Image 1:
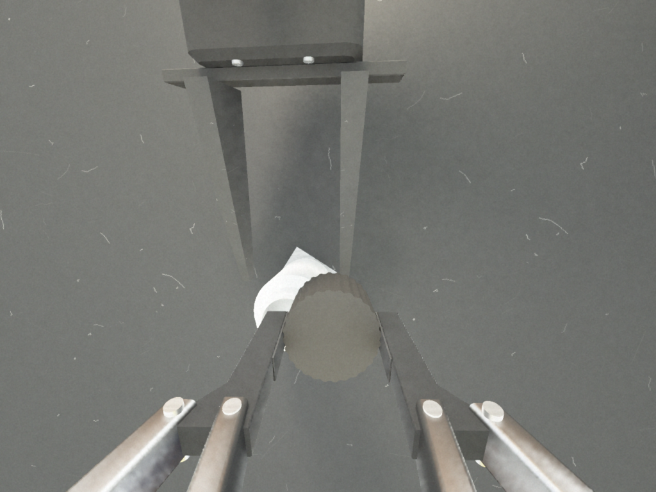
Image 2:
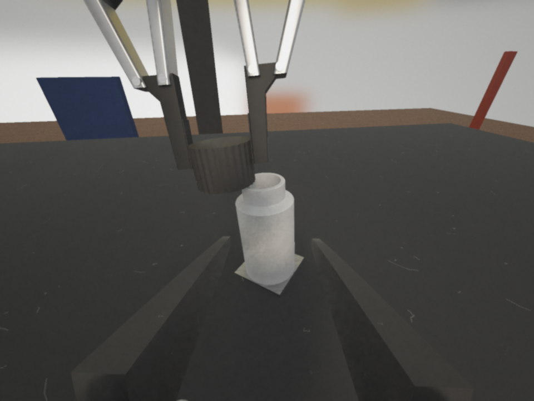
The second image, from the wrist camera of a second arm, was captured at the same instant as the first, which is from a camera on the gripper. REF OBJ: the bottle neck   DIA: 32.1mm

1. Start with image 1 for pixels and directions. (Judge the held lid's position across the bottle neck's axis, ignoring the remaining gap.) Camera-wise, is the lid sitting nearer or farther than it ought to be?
nearer
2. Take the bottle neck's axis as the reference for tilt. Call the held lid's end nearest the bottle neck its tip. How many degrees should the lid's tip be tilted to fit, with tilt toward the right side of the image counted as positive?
2°
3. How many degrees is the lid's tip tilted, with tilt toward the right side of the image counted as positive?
-2°
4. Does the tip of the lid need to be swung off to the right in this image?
Yes.
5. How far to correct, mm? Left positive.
20.7 mm
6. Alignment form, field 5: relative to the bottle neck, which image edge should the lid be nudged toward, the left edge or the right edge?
Left edge
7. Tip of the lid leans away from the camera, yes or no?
No
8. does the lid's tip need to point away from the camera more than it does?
yes
